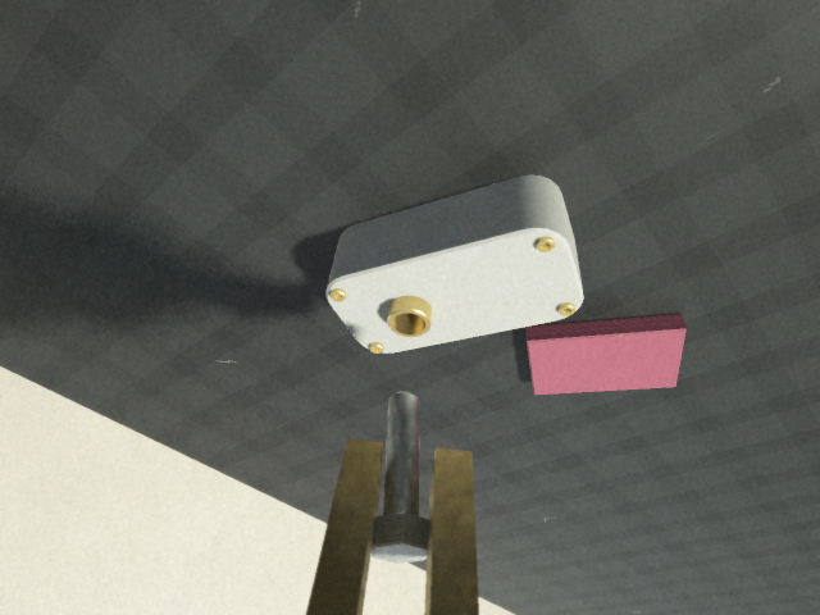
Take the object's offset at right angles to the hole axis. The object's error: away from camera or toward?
Away from the camera.

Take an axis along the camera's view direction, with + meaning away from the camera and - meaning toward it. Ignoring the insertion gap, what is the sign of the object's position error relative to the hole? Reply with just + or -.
+

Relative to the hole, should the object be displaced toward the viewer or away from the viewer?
Toward the viewer

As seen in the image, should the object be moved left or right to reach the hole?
Left

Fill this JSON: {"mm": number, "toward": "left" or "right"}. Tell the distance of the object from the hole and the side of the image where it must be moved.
{"mm": 0.8, "toward": "left"}

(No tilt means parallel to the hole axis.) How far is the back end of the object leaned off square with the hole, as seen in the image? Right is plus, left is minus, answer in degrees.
4°

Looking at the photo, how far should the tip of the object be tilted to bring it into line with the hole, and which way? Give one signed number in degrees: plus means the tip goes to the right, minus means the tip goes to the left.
4°

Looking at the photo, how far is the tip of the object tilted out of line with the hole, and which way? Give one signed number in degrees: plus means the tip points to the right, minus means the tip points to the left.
-4°
